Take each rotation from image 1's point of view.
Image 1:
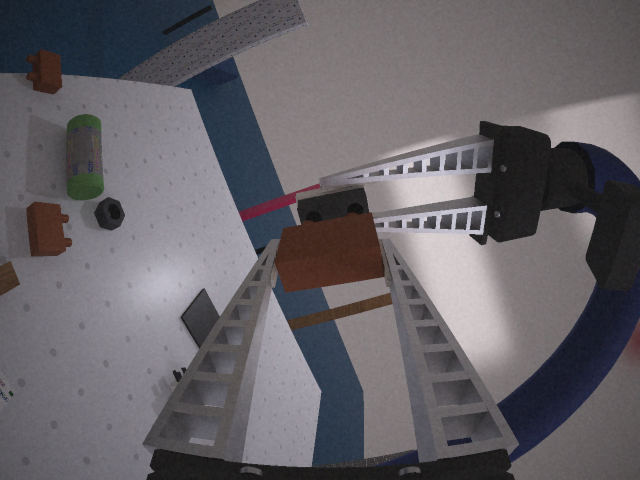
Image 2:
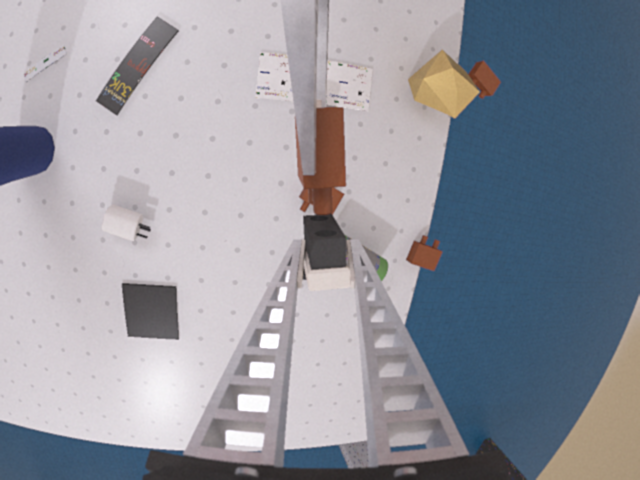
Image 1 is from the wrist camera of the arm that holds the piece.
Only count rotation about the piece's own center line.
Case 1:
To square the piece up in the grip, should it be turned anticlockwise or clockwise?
clockwise

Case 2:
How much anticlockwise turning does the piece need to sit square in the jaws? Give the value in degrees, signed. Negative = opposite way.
-11
